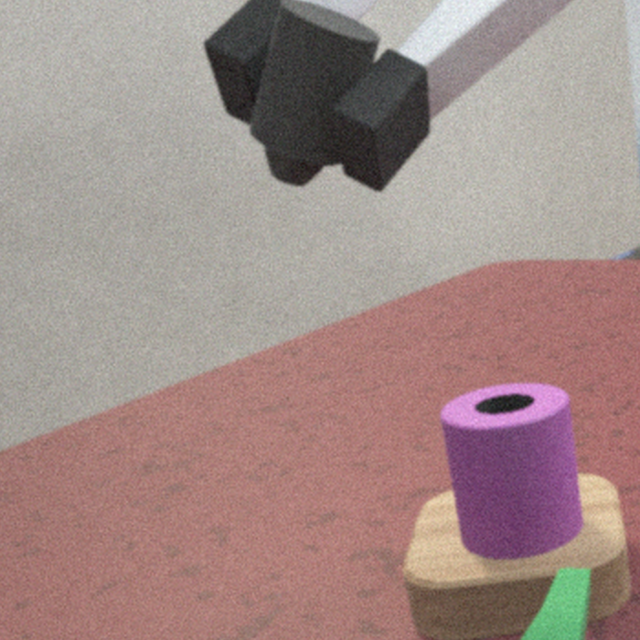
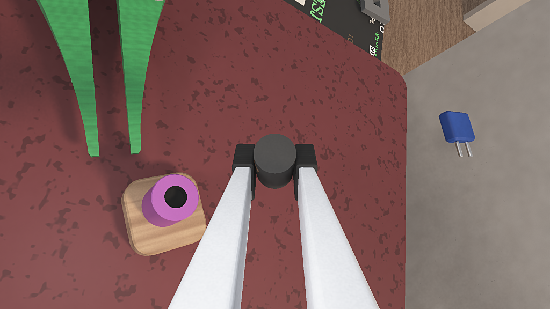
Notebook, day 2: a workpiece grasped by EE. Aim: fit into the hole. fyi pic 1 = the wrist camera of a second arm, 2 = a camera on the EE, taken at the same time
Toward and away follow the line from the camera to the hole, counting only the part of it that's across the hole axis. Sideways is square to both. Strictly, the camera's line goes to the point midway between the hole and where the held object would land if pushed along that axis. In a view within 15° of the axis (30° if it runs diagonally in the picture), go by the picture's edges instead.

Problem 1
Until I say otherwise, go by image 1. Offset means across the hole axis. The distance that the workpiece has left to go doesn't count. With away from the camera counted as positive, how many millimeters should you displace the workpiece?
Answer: -11.3 mm
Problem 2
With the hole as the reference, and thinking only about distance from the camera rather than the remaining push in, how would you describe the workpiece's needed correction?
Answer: Closer to the camera
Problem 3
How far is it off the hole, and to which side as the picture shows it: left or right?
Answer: 31.0 mm to the left
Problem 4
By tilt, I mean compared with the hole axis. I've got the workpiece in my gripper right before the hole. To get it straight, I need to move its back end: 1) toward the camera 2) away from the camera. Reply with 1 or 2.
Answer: 2
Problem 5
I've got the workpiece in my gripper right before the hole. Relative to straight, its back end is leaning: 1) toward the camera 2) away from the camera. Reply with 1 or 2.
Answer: 1
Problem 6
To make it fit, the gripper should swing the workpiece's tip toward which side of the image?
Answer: Right
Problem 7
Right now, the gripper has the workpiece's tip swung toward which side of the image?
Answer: Left
